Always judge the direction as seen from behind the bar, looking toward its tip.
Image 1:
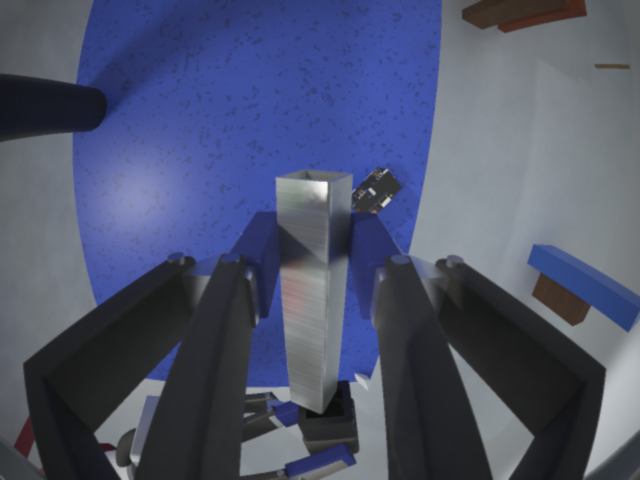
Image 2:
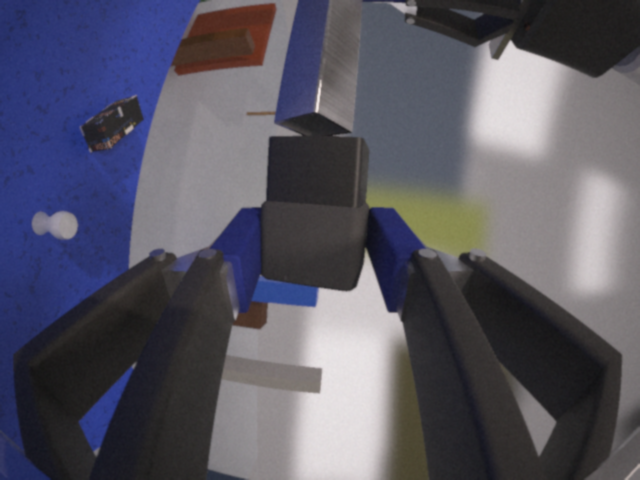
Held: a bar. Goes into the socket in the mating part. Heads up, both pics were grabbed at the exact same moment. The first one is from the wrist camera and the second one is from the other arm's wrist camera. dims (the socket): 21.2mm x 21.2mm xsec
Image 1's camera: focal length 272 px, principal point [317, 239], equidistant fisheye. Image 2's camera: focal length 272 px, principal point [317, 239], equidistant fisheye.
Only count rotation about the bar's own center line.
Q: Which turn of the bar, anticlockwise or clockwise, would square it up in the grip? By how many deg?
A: anticlockwise, 27°
